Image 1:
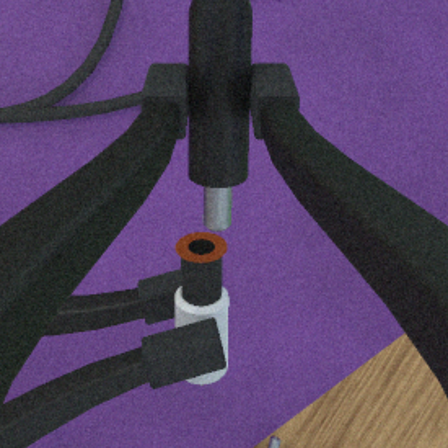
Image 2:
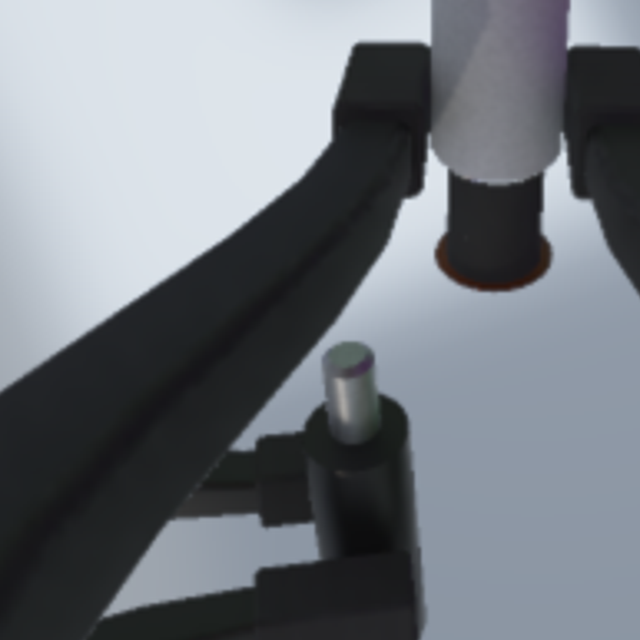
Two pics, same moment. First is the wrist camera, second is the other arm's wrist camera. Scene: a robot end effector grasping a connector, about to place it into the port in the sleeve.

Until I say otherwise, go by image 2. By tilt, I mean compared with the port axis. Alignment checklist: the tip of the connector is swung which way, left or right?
left
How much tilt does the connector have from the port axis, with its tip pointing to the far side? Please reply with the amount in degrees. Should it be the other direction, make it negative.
-1
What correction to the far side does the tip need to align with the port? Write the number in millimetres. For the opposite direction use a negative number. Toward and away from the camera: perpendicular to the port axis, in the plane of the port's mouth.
-2.1
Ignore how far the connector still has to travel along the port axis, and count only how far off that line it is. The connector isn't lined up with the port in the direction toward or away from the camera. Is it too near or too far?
Too far
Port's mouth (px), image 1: [201, 246]
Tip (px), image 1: [217, 226]
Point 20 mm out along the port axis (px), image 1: [201, 165]
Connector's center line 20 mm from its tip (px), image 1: [218, 130]
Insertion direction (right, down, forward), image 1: [-0.01, 0.95, 0.31]
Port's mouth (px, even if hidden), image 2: [493, 253]
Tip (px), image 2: [347, 354]
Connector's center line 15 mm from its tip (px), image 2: [359, 456]
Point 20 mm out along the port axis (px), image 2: [489, 404]
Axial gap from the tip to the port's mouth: 14.4 mm
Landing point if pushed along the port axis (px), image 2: [342, 243]
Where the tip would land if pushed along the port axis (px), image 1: [216, 289]
